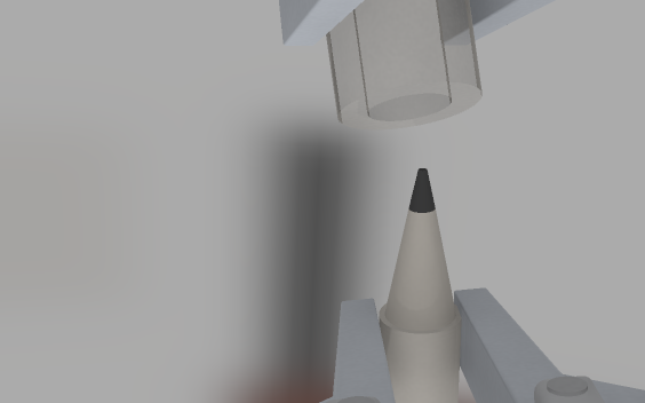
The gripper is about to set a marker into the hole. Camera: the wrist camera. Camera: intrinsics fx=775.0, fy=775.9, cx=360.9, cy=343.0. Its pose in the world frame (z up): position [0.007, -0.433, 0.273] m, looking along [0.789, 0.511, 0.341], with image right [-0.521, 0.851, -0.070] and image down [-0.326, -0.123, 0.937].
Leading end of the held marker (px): (422, 169)
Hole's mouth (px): (409, 107)
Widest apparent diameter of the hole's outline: 85 px
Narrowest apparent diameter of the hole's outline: 24 px
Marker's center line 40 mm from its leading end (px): (419, 386)
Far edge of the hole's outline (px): (411, 119)
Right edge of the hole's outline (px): (451, 100)
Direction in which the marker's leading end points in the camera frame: [-0.02, -0.87, -0.50]
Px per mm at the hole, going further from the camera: 1.6
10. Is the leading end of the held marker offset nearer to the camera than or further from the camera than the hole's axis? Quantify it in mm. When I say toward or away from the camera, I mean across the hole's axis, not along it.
Nearer, 15 mm
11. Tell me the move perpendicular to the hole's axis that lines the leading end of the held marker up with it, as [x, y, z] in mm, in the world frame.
[11.8, 8.6, 5.0]
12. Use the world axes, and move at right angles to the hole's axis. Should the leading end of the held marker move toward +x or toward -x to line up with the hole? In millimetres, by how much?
+x, 12 mm
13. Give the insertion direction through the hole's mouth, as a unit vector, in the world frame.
[0.39, 0.00, -0.92]
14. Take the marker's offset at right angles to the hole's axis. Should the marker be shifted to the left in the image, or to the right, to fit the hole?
It should be shifted to the left.
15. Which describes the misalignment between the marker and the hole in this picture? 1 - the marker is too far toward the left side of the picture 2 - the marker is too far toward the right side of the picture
2
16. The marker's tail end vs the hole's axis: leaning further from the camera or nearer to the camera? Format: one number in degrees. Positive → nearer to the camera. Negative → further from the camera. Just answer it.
-29
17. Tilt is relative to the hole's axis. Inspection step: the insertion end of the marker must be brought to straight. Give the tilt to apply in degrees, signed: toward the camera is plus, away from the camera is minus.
-29°
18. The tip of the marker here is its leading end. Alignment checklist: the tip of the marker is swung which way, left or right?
right
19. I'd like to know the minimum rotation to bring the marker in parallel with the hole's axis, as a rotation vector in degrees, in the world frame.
[9, -28, 4]
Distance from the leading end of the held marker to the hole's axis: 15 mm
